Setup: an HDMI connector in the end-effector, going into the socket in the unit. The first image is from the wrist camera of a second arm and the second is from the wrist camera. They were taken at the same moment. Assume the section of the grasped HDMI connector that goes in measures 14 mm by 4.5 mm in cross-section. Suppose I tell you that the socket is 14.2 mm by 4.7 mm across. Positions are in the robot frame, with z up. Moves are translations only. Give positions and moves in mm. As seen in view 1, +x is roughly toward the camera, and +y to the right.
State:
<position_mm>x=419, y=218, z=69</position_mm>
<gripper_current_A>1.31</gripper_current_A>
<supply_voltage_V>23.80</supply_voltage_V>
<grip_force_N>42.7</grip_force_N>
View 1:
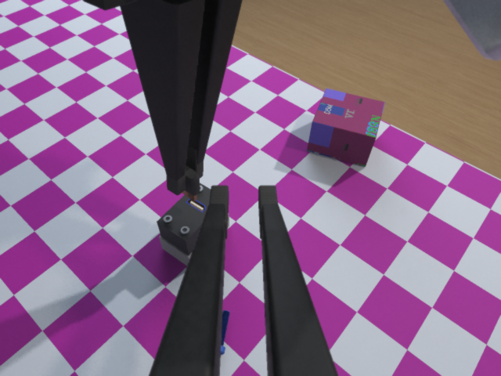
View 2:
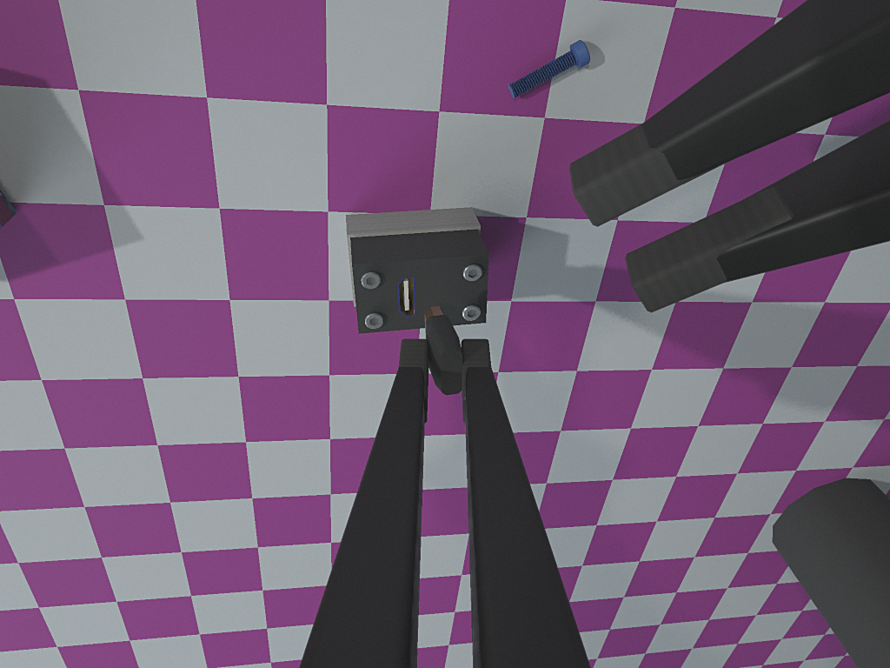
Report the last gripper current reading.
1.31 A
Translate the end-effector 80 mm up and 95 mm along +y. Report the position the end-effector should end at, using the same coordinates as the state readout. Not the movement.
x=419, y=313, z=149
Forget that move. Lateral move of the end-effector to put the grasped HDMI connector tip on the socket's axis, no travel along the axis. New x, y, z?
x=415, y=222, z=69
